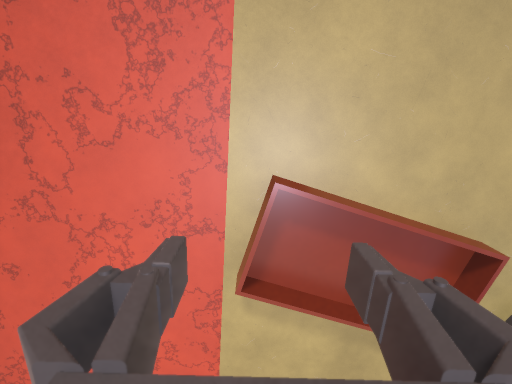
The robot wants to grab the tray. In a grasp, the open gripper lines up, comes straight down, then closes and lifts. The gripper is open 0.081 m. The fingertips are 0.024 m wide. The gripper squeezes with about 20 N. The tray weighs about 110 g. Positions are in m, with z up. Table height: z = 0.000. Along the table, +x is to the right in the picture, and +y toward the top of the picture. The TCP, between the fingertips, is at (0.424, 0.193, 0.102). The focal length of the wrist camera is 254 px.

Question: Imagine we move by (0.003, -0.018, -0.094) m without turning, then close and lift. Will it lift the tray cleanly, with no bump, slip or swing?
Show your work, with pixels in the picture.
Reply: Open fingertips: (219, 221) and (311, 224)
Their height above the table: 0.008 m
Way in: clear.
The fingers overlap it by 0.019 m from their tips.
Width at the pads: 0.010 m
Once gripped, the pads press on it head-on.
Weight: about 110 g
Center of mass: (360, 263), 0.103 m horizontally from the middle of where it's gripped
The pads can hold that.
Answer: Yes.

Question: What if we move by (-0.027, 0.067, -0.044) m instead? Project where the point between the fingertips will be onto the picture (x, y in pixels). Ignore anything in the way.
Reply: (221, 123)

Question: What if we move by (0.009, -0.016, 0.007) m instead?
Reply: (287, 299)
